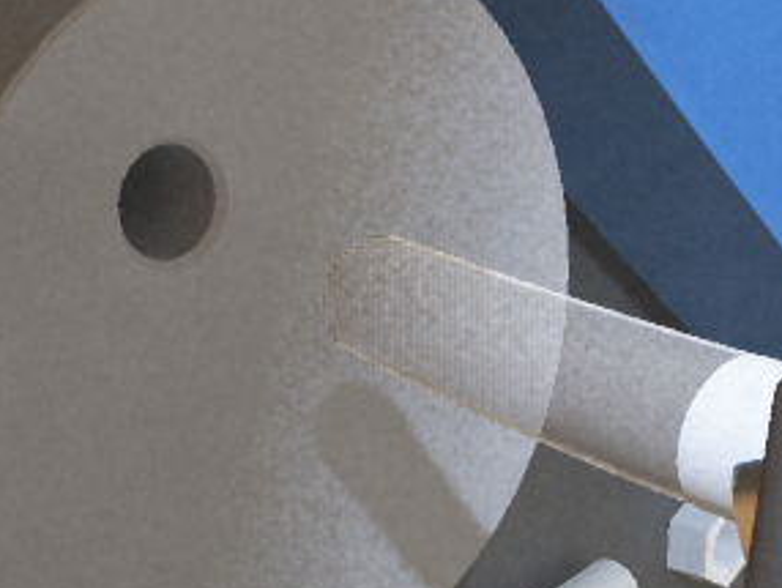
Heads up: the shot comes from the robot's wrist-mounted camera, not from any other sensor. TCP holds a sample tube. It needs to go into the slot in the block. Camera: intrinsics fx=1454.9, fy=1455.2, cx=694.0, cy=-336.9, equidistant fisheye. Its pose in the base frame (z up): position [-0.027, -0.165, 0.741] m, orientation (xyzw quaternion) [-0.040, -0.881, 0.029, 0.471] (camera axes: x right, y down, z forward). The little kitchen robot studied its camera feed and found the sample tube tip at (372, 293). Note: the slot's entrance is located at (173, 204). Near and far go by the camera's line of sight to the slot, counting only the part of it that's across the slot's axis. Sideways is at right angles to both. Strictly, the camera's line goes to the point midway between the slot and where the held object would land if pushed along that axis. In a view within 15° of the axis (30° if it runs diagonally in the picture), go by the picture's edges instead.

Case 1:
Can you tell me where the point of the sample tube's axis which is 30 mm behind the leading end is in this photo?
(653, 405)
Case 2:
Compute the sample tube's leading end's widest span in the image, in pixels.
113 px
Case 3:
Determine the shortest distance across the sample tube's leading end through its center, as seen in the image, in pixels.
92 px
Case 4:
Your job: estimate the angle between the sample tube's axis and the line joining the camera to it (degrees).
39°
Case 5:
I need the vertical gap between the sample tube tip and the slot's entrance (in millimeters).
23.1 mm
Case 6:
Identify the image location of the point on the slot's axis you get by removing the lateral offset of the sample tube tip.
(350, 255)
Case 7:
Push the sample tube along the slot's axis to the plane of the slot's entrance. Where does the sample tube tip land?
(193, 239)
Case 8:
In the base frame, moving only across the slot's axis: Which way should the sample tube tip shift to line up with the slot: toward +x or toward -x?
+x
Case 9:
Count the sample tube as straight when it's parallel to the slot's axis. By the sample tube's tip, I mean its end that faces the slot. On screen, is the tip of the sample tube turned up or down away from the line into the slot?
up
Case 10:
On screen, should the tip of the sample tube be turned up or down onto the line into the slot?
down
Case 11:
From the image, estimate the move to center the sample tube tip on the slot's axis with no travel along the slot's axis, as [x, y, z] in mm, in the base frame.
[1.4, -3.8, 0.0]
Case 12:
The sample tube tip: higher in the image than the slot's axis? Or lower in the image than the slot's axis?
lower
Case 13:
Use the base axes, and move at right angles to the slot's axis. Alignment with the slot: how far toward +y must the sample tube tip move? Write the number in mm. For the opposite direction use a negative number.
-3.8
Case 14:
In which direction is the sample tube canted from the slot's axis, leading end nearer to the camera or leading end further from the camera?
further
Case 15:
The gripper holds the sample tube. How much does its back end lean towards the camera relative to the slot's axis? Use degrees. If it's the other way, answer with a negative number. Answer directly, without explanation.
7
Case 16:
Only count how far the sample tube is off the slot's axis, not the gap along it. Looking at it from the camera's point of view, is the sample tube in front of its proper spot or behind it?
behind
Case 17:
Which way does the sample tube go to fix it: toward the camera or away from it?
Toward the camera, 3.2 mm.
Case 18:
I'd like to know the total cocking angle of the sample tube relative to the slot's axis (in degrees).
8°
